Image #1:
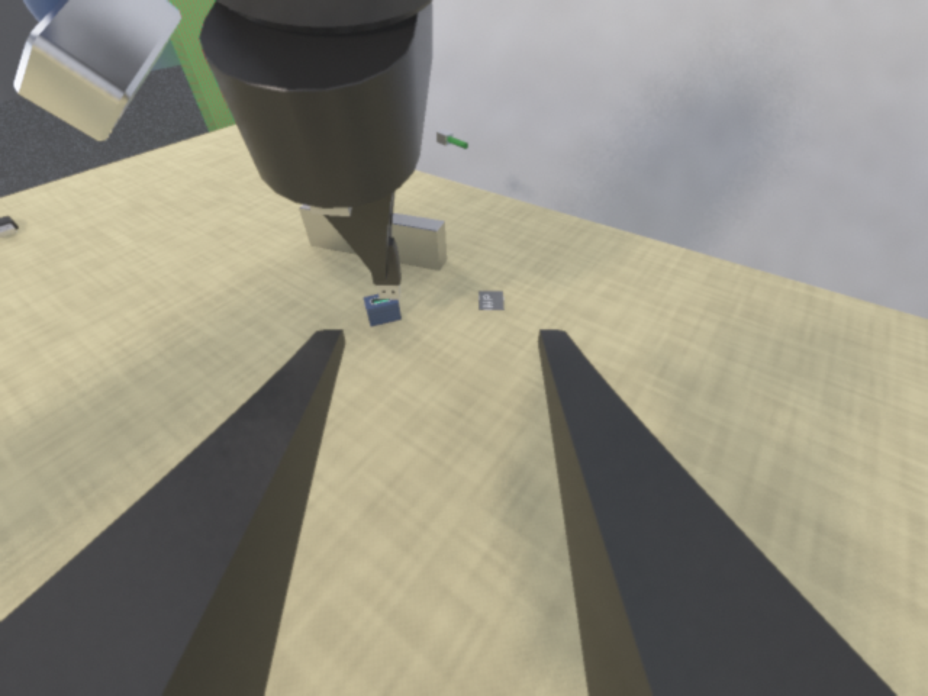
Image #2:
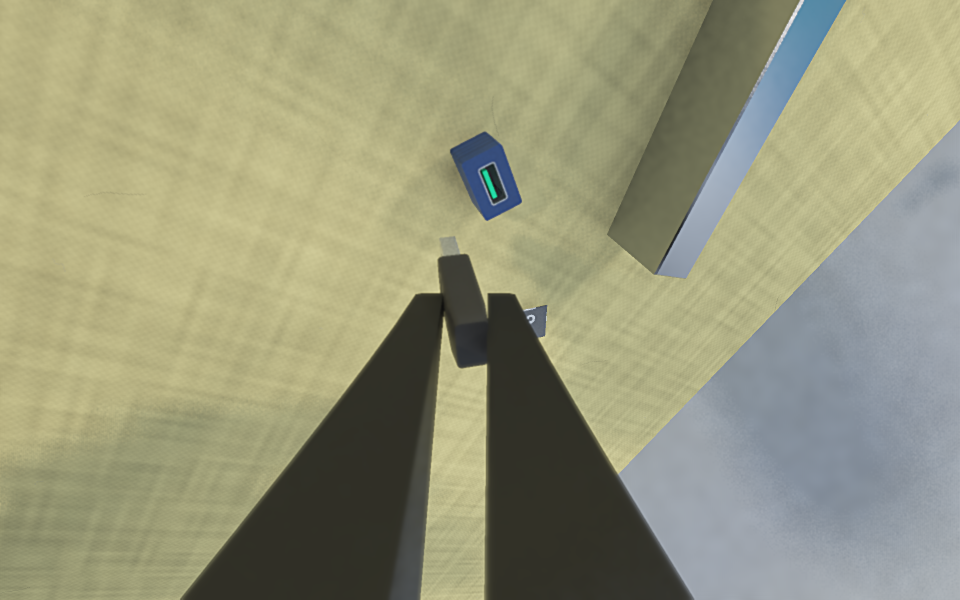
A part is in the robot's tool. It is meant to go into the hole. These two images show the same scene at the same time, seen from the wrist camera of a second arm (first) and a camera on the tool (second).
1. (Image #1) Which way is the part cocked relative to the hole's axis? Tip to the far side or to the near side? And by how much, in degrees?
6 degrees to the far side

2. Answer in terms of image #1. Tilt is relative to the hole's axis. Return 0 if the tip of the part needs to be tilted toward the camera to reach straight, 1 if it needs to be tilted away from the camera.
0

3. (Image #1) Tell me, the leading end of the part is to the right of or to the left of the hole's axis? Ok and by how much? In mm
6 mm right

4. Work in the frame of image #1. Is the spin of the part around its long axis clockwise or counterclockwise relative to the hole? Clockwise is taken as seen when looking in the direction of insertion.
Clockwise

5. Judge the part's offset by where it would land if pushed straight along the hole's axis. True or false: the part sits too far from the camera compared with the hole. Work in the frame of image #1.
False

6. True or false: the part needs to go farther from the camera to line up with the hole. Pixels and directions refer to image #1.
True

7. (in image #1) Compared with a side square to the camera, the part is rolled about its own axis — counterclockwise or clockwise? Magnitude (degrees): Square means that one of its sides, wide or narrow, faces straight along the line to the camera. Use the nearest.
Can't tell exactly from this view: probably between 26 degrees clockwise and 4 degrees counterclockwise. A closer look or another angle would help.
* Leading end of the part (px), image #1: x=390, y=296
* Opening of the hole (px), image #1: x=380, y=299
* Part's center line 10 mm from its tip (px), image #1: x=388, y=283
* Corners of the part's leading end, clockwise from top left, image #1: x=380, y=293, x=401, y=294, x=400, y=299, x=379, y=298
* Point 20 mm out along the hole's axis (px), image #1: x=375, y=273
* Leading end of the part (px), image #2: x=448, y=255
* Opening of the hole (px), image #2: x=493, y=184
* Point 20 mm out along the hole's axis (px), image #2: x=516, y=209
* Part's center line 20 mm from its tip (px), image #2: x=459, y=295
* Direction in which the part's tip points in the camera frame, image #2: [-0.21, -0.61, 0.76]
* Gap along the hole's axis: 18 mm
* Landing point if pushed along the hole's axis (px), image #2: x=434, y=228
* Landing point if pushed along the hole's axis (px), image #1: x=394, y=319
